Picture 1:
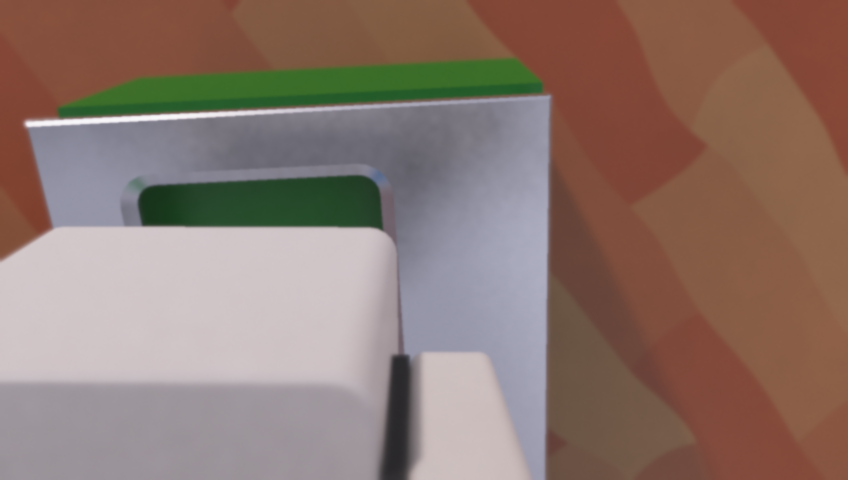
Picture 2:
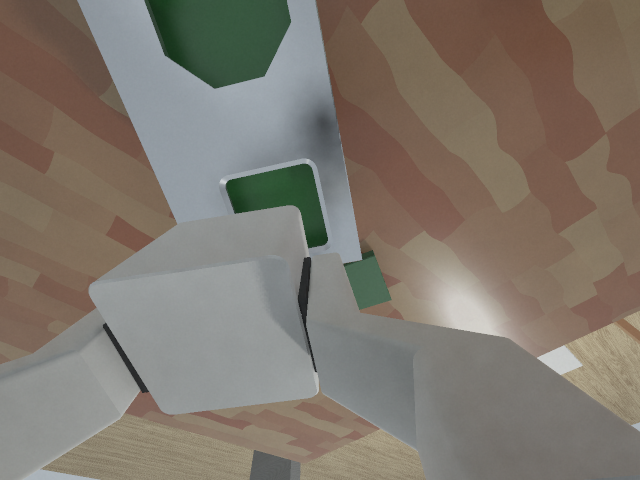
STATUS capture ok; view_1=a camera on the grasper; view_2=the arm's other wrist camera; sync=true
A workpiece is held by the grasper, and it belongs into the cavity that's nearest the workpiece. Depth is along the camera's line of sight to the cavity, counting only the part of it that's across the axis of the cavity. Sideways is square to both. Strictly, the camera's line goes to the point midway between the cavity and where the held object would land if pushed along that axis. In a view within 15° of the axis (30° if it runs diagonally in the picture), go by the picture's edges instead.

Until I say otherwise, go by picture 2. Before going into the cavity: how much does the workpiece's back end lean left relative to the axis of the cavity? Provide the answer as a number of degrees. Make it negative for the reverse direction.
-1.3

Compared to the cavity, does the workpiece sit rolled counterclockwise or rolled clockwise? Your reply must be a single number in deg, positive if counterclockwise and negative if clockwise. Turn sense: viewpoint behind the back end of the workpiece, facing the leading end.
-2.9

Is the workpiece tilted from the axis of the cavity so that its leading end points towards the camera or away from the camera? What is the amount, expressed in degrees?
0.7° towards

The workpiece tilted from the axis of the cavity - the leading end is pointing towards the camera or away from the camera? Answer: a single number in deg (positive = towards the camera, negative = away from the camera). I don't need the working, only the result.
0.7

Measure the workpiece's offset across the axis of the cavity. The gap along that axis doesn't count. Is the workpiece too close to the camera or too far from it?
Too far

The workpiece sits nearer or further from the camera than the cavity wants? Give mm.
Further, 6.4 mm.

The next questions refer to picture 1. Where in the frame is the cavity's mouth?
(269, 295)

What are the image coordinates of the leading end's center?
(233, 383)

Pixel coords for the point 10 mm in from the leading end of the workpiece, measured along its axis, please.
(205, 438)

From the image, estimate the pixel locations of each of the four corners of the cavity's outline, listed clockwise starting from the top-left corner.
(129, 188), (378, 176), (394, 391), (173, 401)

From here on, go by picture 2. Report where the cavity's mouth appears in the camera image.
(278, 215)

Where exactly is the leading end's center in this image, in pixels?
(252, 268)

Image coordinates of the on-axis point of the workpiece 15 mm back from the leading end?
(237, 301)

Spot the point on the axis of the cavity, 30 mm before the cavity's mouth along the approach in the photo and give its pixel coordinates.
(261, 245)

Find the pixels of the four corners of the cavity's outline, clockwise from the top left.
(221, 181), (310, 162), (329, 245), (250, 261)

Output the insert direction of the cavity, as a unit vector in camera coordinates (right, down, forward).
[0.00, -0.35, 0.94]

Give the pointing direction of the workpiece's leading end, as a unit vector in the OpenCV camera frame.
[-0.01, -0.37, 0.93]

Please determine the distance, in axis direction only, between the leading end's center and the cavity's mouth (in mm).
33.7

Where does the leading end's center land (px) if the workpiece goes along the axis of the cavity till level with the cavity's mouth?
(273, 228)

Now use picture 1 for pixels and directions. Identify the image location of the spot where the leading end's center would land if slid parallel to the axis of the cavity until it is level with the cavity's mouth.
(289, 262)
